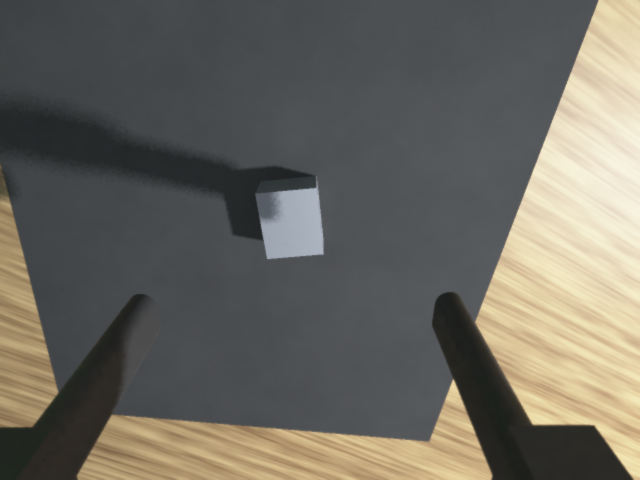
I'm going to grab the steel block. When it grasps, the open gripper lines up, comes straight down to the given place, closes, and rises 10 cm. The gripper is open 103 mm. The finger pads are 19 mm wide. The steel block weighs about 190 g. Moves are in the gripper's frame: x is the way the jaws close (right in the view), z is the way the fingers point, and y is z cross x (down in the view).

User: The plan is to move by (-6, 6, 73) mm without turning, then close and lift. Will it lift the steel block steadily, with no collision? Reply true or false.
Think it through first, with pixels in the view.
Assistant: Open fingertips: (200, 240) and (386, 239)
Their height above the table: 14 mm
Way in: clear.
The fingers overlap it by 7 mm from their tips.
Width at the pads: 31 mm
Once gripped, the pads press on it about 5° from head-on.
Weight: about 190 g
Center of mass: (291, 217), 13 mm horizontally from the middle of where it's gripped
The pads can hold that.
Answer: true

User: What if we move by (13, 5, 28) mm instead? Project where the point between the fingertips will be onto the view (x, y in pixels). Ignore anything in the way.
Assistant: (329, 282)

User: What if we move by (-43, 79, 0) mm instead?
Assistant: (211, 448)

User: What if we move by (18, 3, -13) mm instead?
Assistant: (346, 343)

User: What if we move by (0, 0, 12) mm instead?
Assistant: (297, 293)

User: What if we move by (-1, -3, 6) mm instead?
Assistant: (293, 296)

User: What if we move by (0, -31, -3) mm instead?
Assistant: (291, 242)

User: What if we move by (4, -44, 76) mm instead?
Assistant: (309, 149)
